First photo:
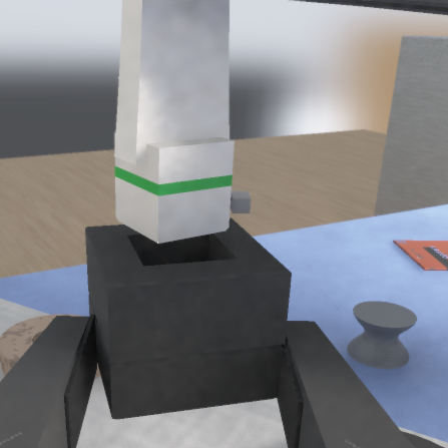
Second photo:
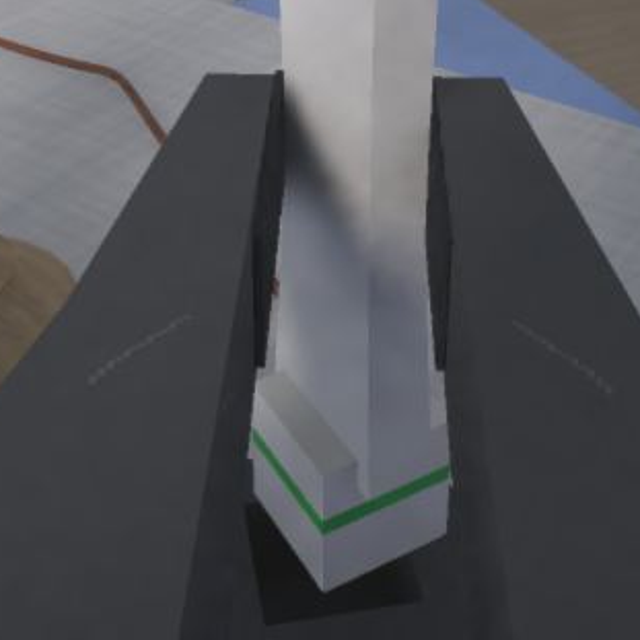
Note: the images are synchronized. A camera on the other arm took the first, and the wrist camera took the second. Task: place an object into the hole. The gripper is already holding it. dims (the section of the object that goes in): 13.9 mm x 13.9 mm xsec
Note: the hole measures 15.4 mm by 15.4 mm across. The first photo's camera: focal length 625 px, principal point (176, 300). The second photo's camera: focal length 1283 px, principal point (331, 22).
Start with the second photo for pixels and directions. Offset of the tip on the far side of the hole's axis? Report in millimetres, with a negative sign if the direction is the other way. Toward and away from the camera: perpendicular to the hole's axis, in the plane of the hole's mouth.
1.3
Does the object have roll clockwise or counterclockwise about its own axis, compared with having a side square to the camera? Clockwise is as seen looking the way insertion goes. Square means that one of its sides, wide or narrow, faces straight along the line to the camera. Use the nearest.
Counterclockwise
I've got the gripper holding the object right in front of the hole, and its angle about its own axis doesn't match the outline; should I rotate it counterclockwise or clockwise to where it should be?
Rotate it 19° clockwise.
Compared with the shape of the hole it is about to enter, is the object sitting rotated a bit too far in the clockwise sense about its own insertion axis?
No
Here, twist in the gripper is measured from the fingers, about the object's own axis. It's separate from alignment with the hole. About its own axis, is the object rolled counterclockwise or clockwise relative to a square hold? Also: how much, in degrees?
31 deg counterclockwise
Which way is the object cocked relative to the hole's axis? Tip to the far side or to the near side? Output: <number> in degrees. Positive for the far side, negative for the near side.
1
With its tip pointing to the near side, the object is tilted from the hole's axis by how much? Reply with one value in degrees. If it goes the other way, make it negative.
-1
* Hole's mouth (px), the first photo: (179, 246)
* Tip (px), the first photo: (171, 225)
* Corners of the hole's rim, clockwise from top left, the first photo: (126, 235), (209, 229), (237, 258), (143, 266)
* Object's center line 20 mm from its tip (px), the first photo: (174, 103)
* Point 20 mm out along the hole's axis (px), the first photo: (181, 125)
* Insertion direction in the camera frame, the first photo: [-0.01, 0.91, 0.42]
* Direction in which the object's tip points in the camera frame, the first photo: [-0.03, 0.91, 0.42]
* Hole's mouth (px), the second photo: (329, 550)
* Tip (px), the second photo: (348, 517)
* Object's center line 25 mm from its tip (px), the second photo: (350, 314)
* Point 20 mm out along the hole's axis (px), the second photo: (330, 391)
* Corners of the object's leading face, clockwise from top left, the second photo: (259, 498), (370, 451), (441, 536), (324, 592)
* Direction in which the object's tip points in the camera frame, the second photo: [0.00, 0.90, 0.43]
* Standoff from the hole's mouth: 3.0 mm
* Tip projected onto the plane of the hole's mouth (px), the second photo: (348, 540)
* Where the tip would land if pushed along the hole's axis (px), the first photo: (171, 242)
